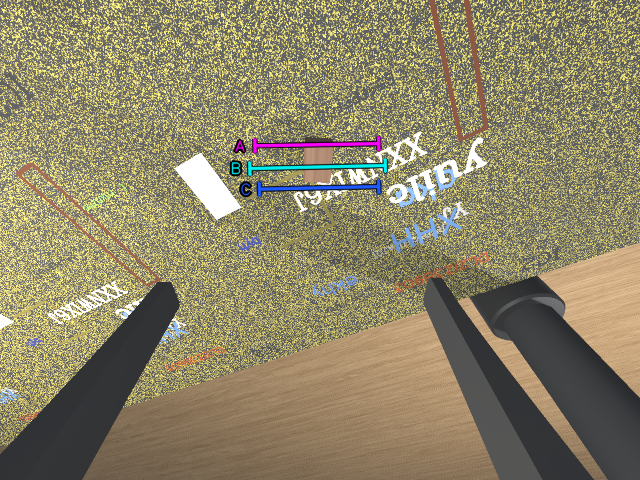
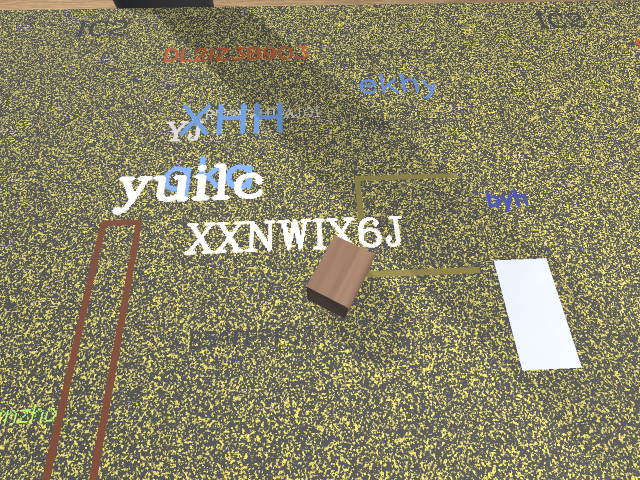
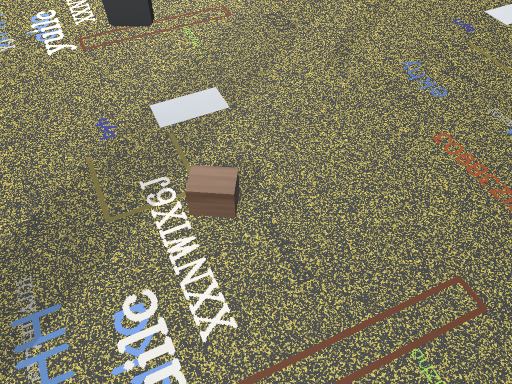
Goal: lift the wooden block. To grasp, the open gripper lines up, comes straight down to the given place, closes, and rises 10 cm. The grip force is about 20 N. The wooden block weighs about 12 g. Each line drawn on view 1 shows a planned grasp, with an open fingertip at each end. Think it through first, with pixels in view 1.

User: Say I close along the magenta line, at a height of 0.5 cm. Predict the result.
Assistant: Open fingertips: (254, 145) and (378, 143)
Way in: clear.
The fingers overlap it by 2.1 cm from their tips.
Width at the pads: 2.4 cm
Once gripped, the pads press on it head-on.
Weight: about 12 g
Center of mass: (317, 159), 1.2 cm horizontally from the middle of where it's gripped
The pads can hold that.
Answer: It's held firmly, and lifts cleanly.
